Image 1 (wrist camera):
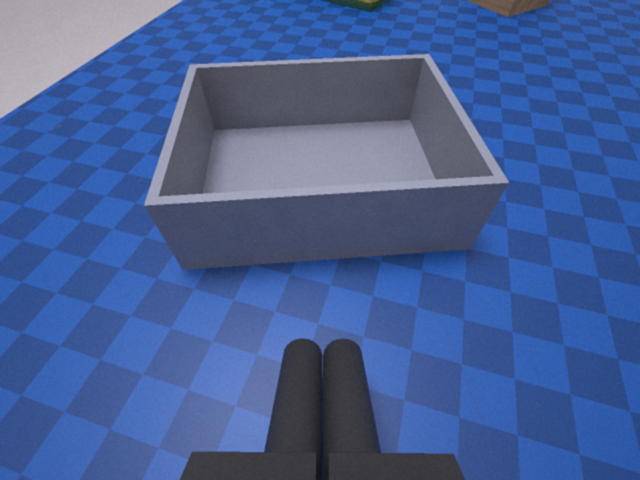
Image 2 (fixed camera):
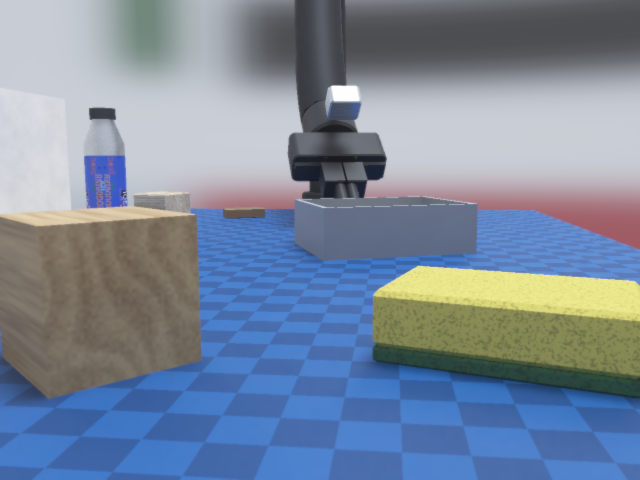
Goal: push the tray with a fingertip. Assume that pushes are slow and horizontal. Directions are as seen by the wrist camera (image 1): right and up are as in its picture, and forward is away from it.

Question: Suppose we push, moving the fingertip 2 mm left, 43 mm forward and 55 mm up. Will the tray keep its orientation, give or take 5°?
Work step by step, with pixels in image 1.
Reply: The push goes from (322, 366) to (316, 206).
In image 1, it goes mostly up.
The center of mass is at (319, 159).
The push's line passes through the center of mass.
Pushing up, through the center of mass, slides it with almost no turn.
Answer: Yes.
